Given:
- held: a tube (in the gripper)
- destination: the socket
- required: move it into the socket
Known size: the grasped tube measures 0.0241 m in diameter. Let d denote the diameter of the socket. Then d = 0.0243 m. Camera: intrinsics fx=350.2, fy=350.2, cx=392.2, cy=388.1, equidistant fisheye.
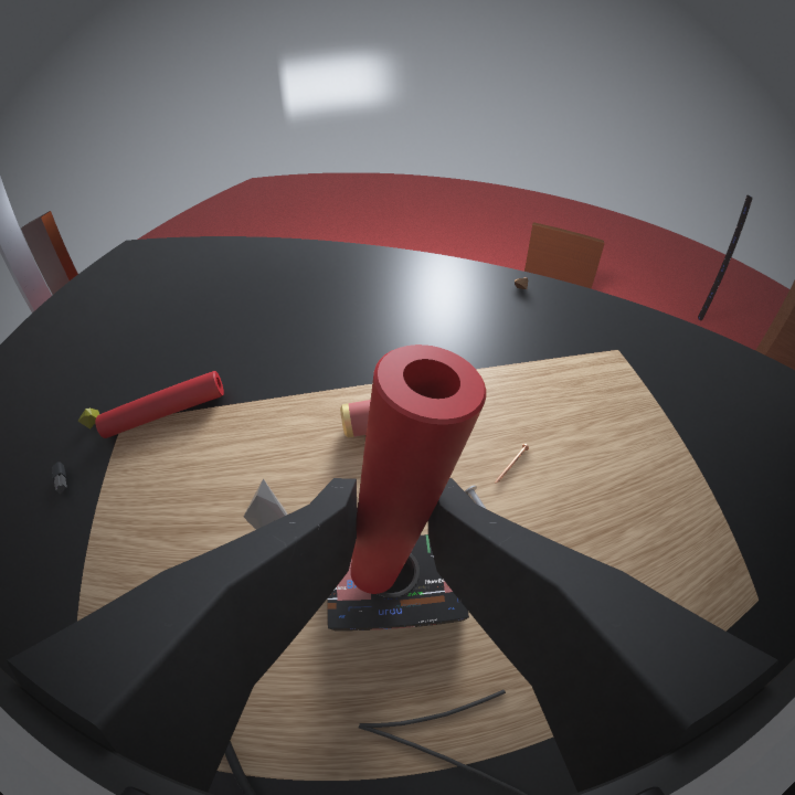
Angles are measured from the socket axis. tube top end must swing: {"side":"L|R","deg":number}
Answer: {"side":"L","deg":10}
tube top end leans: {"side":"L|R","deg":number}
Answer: {"side":"R","deg":10}
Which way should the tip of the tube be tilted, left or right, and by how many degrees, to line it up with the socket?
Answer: Right, 10 degrees
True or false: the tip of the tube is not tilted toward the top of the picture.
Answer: True
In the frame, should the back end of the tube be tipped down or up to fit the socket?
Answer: down
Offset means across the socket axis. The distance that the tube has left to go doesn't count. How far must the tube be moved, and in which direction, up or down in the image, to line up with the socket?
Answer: 2.0 mm up
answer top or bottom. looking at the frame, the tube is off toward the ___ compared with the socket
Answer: bottom
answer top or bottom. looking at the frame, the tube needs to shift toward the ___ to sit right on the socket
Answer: top
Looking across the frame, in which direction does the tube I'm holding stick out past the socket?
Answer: To the left.
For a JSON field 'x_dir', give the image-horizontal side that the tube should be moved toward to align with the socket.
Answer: right
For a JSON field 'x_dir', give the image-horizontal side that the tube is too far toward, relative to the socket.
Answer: left
